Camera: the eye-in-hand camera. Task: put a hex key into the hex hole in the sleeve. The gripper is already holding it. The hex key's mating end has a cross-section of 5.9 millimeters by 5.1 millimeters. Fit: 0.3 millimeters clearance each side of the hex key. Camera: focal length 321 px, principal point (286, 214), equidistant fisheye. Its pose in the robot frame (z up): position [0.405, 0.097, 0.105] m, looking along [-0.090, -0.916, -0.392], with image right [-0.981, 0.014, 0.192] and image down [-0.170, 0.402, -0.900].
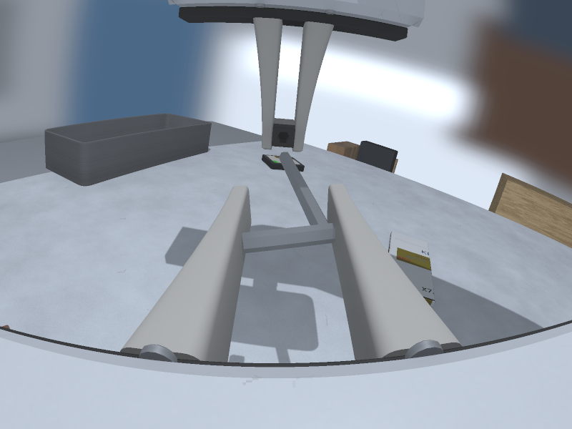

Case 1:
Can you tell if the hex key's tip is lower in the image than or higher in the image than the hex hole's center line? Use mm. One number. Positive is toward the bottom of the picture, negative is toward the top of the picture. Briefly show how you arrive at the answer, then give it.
Tip at (284, 156), hex hole at (283, 137)
Gap along the axis ≈ 12.2 mm
Pushed straight in, it lands at (284, 149)
Its miss has a component of 12.3 px toward the bottom of the picture
Scale that way ≈ 1.88 px/mm
Offset = 12.3 / 1.88 = 6.5 mm
Answer: 6.5
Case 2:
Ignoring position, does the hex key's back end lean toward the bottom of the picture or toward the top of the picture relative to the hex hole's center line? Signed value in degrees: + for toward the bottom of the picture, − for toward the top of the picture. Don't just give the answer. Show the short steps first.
Tip at (284, 156)
50 mm back along its center line: (309, 205)
If it were straight, that would be at (284, 201)
The difference has a component of 4.9 px toward the bottom of the picture
At about 2.67 px/mm, that's 4.9 / 2.67 = 1.8 mm
Its back end leans asin(1.8 / 50) = 2° that way, so its tip points toward the top of the picture
Answer: 2
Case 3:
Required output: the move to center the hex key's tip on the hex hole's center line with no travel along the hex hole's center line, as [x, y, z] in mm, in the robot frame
[1.9, 0.4, 6.3]
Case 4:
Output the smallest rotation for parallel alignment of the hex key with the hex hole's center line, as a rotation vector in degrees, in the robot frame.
[0, -1, -10]
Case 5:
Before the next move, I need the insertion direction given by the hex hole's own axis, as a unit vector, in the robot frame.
[0.00, -1.00, 0.07]
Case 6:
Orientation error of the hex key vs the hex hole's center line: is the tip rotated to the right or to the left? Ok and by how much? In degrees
Left, 10°
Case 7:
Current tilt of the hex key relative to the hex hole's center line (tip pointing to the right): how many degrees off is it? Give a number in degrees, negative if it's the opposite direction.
-10
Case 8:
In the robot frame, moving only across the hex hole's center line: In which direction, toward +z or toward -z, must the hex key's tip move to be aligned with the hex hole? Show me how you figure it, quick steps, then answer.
Move to the right ≈ -0.7 mm, along [-0.98, 0.01, 0.19]
Move toward the bottom of the picture ≈ -6.6 mm, along [-0.19, -0.07, -0.98]
z: -0.7 × 0.19 + -6.6 × -0.98 = 6.3 mm
Answer: +z
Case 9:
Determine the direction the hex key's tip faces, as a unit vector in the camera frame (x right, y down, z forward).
[-0.17, -0.49, 0.85]
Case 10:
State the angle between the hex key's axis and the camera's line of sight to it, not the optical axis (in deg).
22°
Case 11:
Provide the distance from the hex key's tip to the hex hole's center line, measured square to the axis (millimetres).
6.6 mm
